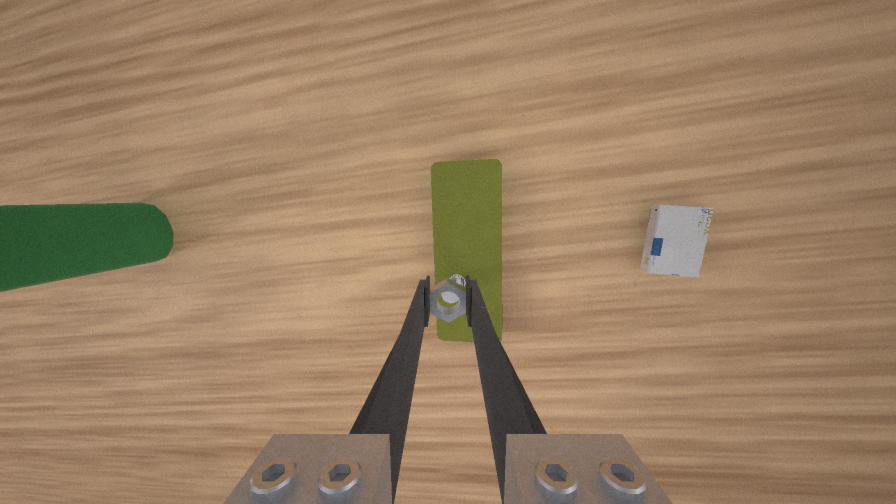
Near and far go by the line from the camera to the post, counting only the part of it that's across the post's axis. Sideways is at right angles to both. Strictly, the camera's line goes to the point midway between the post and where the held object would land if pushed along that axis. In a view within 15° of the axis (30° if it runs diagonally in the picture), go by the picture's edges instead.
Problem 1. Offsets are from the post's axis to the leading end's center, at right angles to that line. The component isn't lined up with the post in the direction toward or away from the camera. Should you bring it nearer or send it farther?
Farther
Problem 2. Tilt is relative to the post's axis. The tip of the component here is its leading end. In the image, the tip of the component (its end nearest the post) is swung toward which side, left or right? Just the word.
left
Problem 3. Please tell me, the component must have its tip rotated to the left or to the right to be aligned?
To the right.
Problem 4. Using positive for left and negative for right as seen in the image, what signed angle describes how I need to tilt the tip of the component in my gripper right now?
-9°
